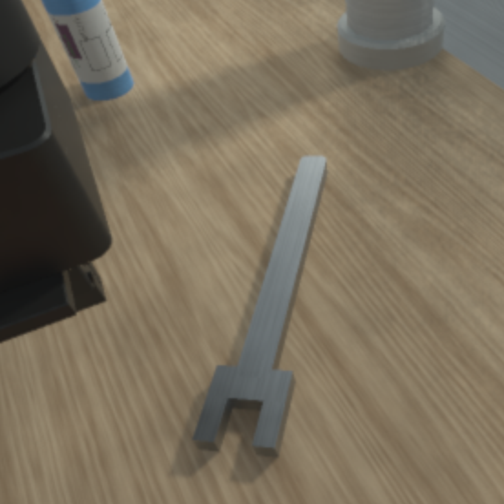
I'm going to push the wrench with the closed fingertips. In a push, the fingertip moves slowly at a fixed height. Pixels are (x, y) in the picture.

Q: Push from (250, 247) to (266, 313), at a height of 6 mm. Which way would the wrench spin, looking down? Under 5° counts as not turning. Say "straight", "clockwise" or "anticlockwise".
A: straight
